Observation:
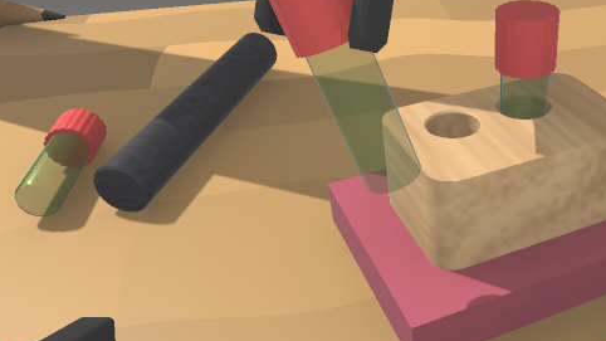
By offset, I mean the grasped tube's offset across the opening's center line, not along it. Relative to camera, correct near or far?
Far
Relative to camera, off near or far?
Near
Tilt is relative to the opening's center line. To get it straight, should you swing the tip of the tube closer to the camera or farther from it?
farther
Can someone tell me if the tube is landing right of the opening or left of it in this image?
It's landing left of it.
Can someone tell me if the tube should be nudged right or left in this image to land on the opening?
It should be nudged right.
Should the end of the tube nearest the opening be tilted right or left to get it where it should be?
left
